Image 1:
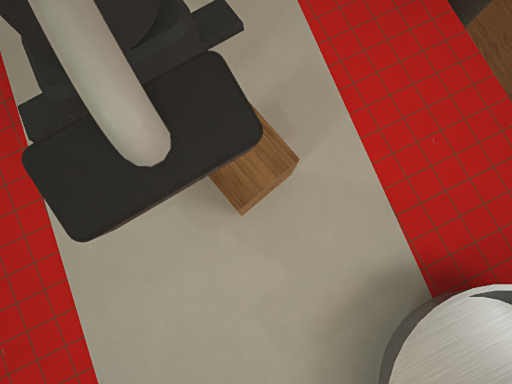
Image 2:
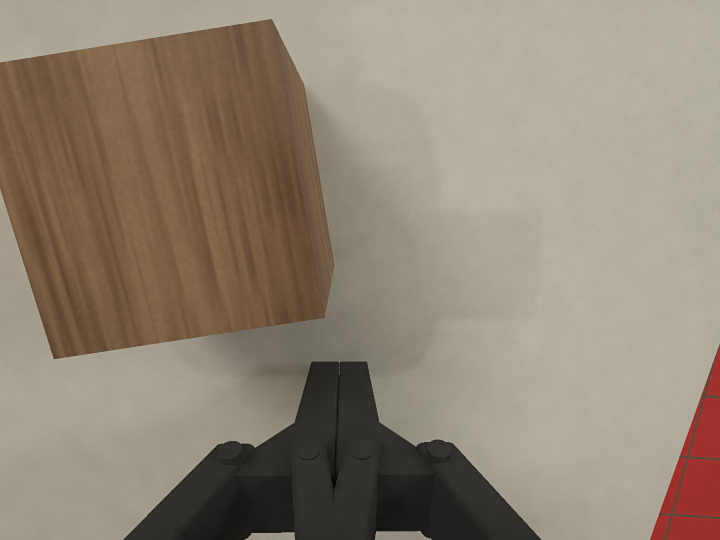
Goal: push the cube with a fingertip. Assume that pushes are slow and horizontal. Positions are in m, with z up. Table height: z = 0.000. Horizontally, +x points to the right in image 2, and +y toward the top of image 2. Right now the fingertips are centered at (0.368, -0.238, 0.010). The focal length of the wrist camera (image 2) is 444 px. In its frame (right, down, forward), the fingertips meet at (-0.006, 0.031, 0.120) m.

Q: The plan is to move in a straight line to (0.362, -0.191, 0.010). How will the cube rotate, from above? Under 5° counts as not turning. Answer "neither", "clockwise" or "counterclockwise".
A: counterclockwise

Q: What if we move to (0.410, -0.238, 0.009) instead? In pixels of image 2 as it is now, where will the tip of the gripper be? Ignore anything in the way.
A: (491, 383)

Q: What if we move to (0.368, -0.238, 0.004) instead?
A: (340, 375)

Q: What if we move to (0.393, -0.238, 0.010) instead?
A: (432, 385)
